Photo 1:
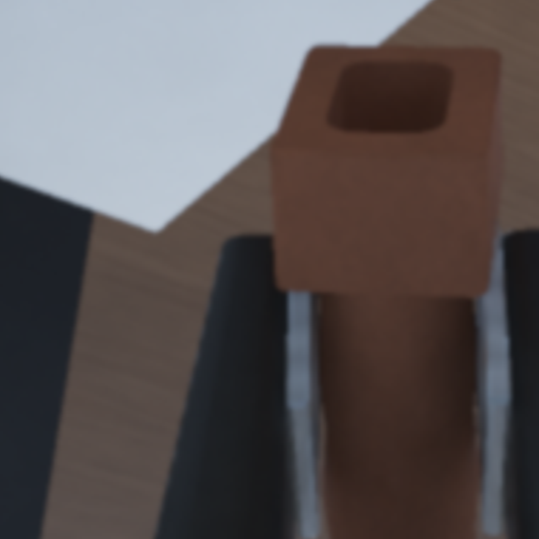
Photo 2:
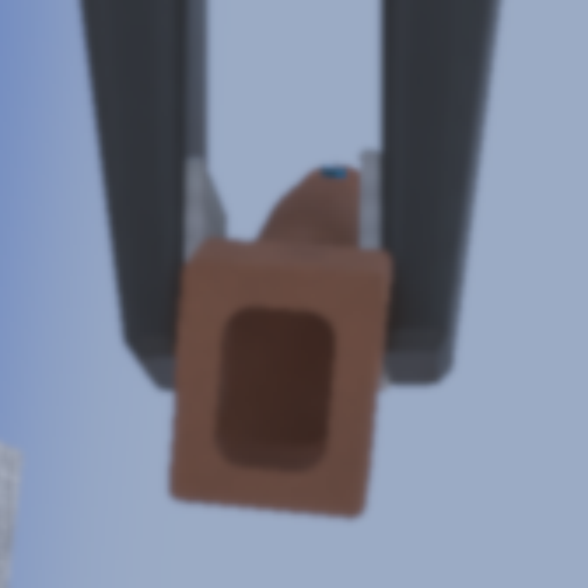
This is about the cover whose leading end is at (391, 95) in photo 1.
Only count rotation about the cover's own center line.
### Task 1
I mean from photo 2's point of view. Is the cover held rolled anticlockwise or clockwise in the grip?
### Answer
Clockwise

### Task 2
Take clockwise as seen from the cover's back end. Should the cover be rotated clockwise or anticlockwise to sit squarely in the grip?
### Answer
Clockwise
